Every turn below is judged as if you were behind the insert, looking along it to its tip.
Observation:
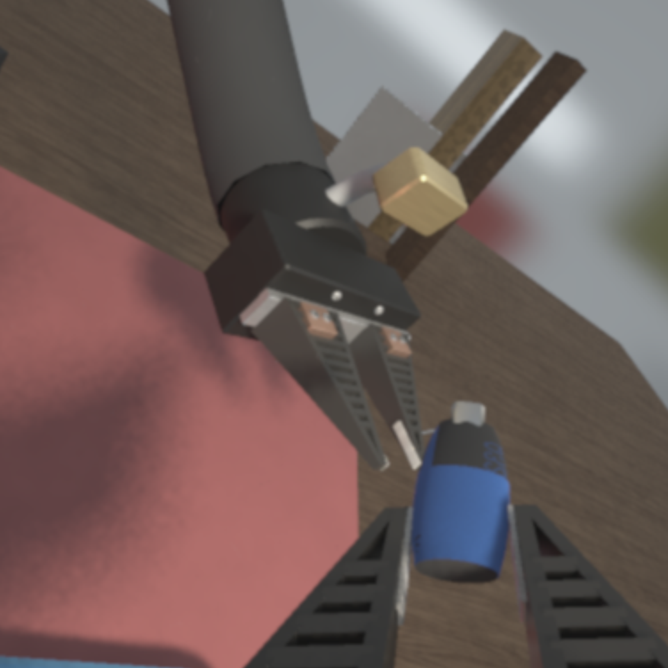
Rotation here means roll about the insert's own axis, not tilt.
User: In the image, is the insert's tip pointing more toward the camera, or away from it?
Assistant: Away
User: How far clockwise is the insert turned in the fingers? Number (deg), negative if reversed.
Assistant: +7
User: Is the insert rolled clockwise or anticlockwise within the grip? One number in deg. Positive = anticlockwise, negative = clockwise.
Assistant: -7
